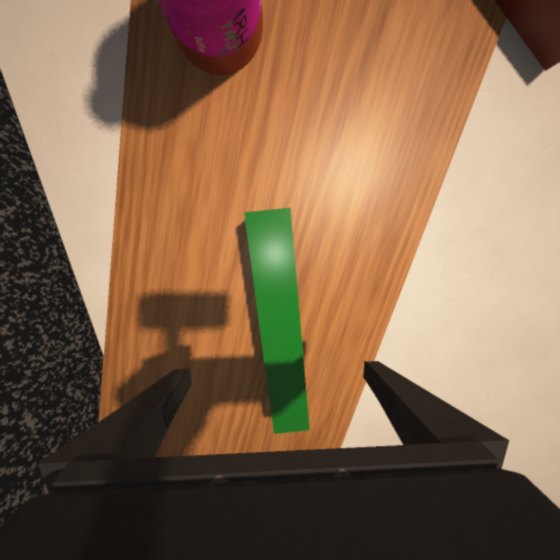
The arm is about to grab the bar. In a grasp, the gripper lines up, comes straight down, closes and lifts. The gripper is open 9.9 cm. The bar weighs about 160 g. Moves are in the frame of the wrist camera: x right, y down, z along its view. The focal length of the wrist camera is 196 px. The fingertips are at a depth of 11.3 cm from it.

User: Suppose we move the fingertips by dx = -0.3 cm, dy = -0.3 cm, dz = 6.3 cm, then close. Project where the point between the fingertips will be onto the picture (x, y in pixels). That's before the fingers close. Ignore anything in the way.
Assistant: (275, 335)

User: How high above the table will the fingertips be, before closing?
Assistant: 1.2 cm

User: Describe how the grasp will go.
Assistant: It's held firmly, and lifts cleanly.
